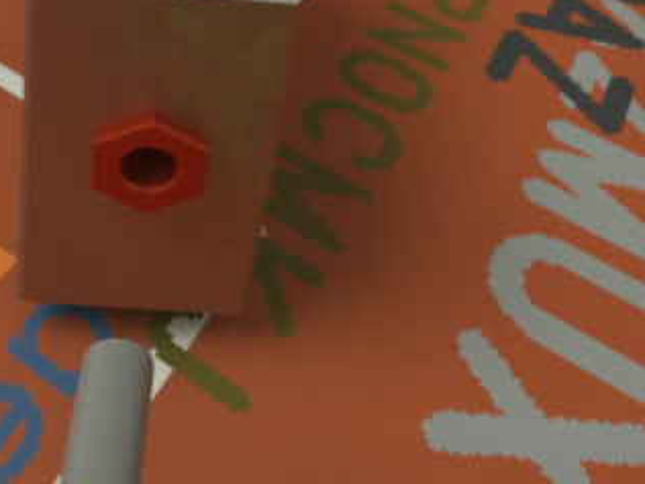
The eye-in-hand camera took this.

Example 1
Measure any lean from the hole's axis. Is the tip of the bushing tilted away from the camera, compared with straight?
Yes
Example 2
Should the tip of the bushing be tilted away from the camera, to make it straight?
No
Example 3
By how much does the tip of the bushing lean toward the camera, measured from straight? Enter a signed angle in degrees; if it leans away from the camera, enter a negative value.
-6°
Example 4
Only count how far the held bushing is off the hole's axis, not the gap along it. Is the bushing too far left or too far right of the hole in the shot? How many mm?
Left, 1 mm
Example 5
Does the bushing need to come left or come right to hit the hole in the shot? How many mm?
Right, 1 mm
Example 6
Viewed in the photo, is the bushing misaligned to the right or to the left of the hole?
Left
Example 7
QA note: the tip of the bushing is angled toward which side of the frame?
Right
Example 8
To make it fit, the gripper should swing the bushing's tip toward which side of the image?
Left
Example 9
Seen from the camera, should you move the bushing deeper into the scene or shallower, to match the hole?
Deeper
